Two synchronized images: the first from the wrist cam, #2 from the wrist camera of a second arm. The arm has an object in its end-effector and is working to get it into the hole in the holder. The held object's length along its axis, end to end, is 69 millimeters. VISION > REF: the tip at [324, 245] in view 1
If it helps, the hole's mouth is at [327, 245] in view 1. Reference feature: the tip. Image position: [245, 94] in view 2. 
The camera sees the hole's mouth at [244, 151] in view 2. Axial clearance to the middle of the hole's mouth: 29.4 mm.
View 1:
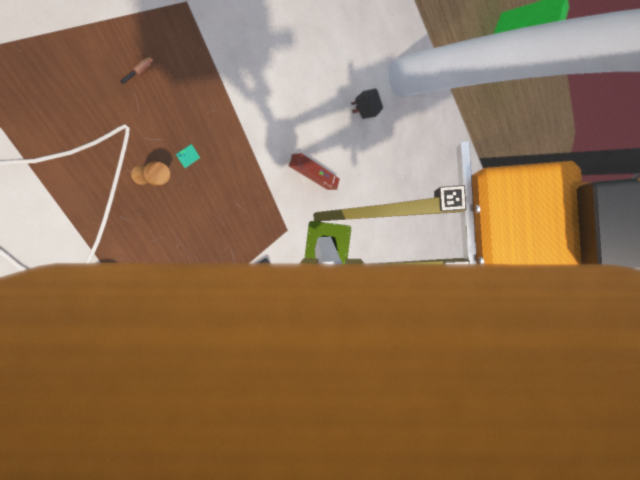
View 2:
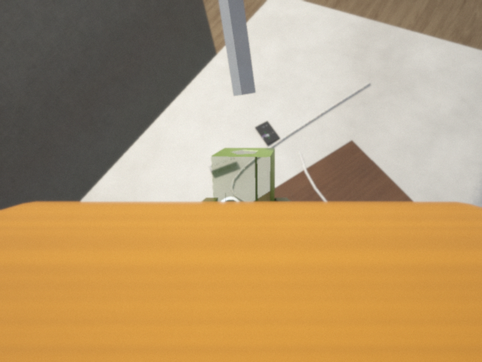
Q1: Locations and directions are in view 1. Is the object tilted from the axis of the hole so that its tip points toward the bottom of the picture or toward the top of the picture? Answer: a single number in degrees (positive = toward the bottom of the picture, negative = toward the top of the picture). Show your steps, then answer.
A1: Tip at [324, 245]
30 mm back along its center line: [327, 255]
If it were straight, that would be at [324, 248]
The difference has a component of 7.3 px toward the bottom of the picture
At about 1.97 px/mm, that's 7.3 / 1.97 = 3.7 mm
Its back end leans asin(3.7 / 30) = 7° that way, so its tip points toward the top of the picture
Answer: -7
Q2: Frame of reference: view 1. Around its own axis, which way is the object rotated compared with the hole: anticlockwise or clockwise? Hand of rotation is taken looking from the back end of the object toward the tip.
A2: Anticlockwise
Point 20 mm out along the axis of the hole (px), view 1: [327, 246]
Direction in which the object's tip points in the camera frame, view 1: [-0.05, -0.14, 0.99]
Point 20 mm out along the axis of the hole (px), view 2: [244, 113]
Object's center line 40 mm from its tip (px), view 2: [233, 6]
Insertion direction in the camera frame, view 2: [0.02, 0.97, 0.25]
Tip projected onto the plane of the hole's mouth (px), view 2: [246, 151]
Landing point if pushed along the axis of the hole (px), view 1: [325, 243]
